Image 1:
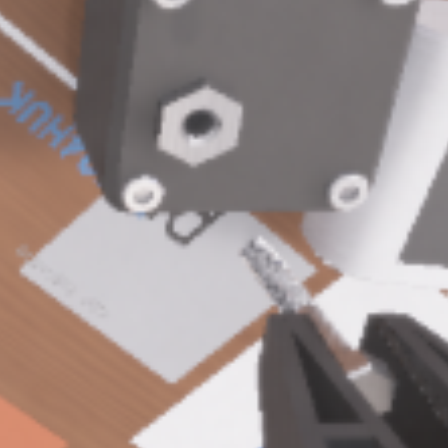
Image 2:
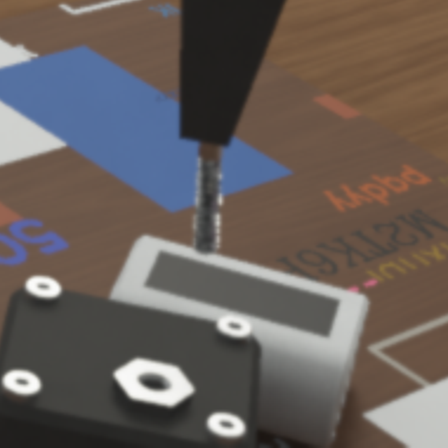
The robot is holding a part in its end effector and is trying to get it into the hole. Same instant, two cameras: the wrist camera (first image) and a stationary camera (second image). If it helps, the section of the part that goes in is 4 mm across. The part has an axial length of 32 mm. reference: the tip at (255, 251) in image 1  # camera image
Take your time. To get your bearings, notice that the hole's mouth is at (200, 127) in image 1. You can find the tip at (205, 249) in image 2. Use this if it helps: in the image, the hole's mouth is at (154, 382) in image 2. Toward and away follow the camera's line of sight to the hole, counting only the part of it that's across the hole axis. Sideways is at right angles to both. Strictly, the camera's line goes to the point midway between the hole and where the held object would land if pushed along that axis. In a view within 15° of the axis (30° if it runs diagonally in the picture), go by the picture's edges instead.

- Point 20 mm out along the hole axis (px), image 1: (245, 199)
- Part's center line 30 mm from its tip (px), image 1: (356, 383)
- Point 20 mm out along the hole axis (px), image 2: (175, 279)
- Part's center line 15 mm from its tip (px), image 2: (209, 167)
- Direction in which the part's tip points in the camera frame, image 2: [-0.01, 0.93, 0.36]
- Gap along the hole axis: 2.7 cm
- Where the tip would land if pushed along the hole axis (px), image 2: (176, 387)
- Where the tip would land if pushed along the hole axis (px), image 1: (195, 148)
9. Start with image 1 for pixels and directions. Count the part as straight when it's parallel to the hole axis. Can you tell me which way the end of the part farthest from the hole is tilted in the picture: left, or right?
Right
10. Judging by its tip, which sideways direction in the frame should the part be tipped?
Right
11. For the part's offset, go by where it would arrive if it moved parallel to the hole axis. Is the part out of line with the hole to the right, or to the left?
left
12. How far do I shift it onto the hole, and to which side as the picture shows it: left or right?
2 mm to the right
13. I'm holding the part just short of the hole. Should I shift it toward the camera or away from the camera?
I should shift it toward the camera.
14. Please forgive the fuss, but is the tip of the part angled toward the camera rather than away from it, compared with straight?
No
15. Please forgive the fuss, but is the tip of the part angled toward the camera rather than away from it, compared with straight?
No
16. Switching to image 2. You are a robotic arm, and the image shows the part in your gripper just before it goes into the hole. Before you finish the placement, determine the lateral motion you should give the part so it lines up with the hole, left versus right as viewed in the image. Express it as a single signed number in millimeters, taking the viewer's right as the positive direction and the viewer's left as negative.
-4 mm
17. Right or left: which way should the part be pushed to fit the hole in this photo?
It should be pushed to the left.
